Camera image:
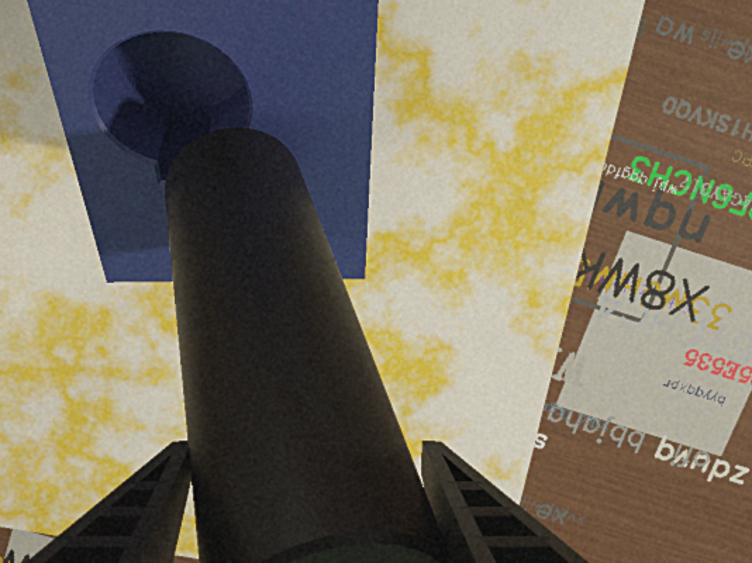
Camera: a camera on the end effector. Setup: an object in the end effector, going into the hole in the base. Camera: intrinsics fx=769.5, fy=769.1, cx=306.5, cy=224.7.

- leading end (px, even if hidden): (233, 187)
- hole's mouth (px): (171, 104)
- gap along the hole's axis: 0.008 m
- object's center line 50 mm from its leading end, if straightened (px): (218, 327)
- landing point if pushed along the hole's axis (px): (235, 168)
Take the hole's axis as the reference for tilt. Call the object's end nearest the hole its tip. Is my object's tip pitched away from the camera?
Yes.
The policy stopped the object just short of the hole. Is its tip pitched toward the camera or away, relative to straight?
Its tip is pitched away from the camera.
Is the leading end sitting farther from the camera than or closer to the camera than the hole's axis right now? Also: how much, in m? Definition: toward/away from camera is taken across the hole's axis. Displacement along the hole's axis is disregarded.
farther, 0.018 m
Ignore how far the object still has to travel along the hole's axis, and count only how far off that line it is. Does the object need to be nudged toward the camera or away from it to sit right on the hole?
Toward it
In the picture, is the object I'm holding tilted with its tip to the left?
Yes
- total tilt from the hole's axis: 14°
